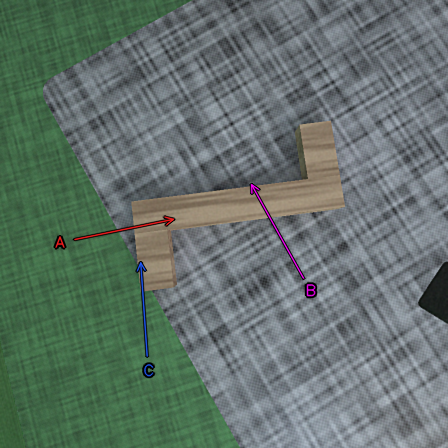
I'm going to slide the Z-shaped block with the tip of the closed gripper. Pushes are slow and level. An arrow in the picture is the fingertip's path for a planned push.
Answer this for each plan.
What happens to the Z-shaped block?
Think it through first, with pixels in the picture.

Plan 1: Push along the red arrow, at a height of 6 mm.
Center of mass: (237, 205)
Path: (74, 239) to (173, 219)
Looking along the push, its line passes 1 mm right of the center of mass.
That leaves almost no lever to turn it.
Answer: It slides along with almost no turn.
